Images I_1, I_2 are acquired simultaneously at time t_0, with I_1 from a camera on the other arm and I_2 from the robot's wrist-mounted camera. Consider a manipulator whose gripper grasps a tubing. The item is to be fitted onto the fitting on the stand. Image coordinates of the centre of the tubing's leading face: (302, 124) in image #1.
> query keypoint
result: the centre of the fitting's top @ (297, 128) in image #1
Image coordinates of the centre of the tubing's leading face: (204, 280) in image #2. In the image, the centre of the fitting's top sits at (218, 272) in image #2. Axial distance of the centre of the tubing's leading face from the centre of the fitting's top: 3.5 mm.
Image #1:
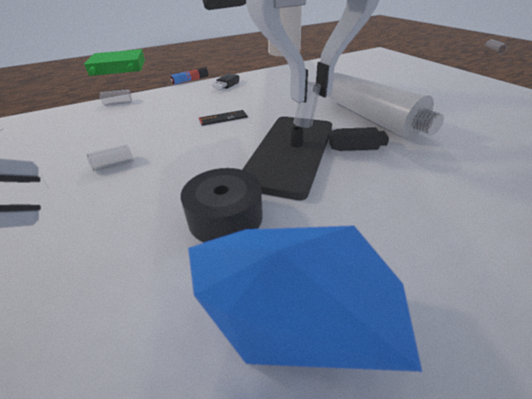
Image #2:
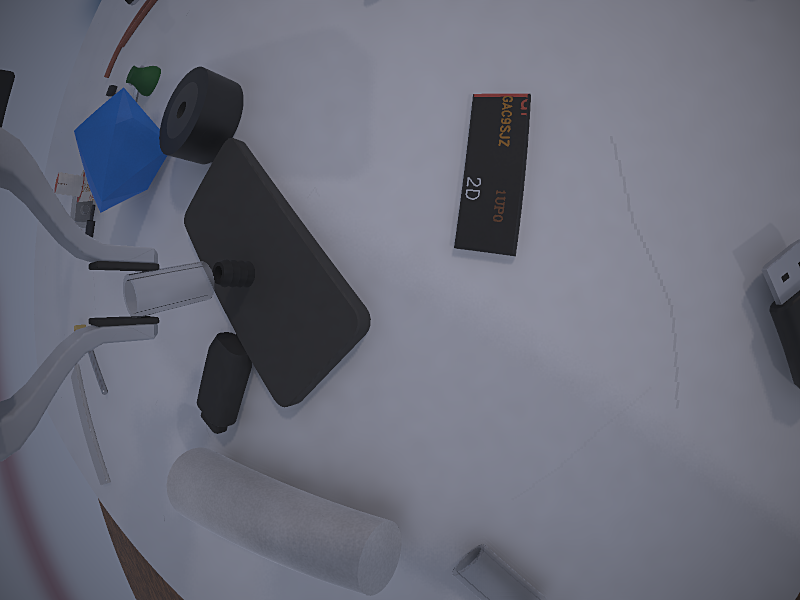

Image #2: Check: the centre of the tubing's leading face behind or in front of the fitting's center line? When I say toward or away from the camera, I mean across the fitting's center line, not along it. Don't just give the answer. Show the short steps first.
Image #2: leading end at (204, 280), fitting at (218, 272)
Image #1: leading end at (302, 124), fitting at (297, 128)
Let g be the gap along the axis, d the offset away from image #2's camera, and s the offset downward in image #2
s ≈ 2.7 mm
In image #2 it looks 4.3 mm out along the axis: 0.83 g + 0.56 d - 0.01 s = 4.3
In image #1 it looks 2.8 mm out along the axis: 0.9 g - 0.38 d + 0.23 s = 2.8
Solving: g = 3.5 mm, d = 2.5 mm
Final answer: Behind
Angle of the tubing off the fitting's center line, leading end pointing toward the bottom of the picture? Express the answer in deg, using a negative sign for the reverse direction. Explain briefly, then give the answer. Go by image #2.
Leading end at (204, 280)
20 mm back along its center line: (150, 292)
If it were straight, that would be at (149, 279)
The difference has a component of 12.9 px toward the bottom of the picture
At about 3.48 px/mm, that's 12.9 / 3.48 = 3.7 mm
Its back end leans asin(3.7 / 20) = 11° that way, so its leading end points toward the top of the picture
Final answer: -11
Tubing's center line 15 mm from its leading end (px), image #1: (307, 102)
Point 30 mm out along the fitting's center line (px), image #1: (298, 84)
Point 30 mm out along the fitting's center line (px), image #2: (133, 269)
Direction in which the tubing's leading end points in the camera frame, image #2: [0.46, -0.20, 0.87]
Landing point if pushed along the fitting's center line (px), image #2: (213, 280)
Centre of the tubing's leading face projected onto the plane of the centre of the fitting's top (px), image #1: (302, 129)
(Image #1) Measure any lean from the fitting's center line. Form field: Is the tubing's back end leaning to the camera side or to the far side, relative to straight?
The back end leans 6° to the far side.
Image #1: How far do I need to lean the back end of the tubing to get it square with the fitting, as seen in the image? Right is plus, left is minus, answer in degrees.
-9°
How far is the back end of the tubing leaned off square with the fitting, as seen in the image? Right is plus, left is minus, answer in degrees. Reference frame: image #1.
9°
